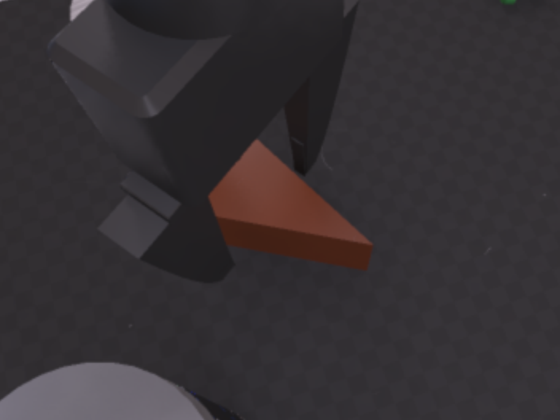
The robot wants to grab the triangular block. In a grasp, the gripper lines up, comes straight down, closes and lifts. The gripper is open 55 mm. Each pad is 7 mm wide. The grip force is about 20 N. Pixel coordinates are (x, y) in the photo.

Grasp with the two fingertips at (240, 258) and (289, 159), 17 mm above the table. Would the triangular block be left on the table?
No.
